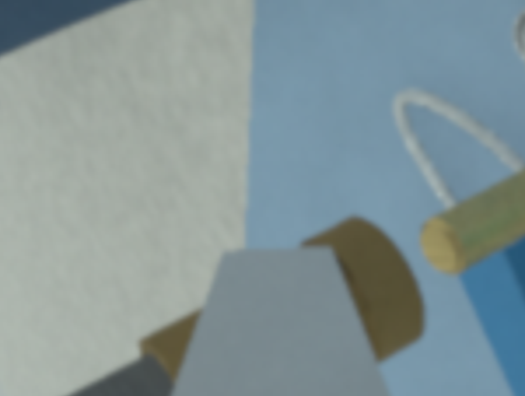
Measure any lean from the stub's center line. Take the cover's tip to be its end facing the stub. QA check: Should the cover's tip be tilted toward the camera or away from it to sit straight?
The tip should be tilted 6° away from the camera.

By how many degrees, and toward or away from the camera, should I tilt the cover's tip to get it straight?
6 degrees, away from the camera.

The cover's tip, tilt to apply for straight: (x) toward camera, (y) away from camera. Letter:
y
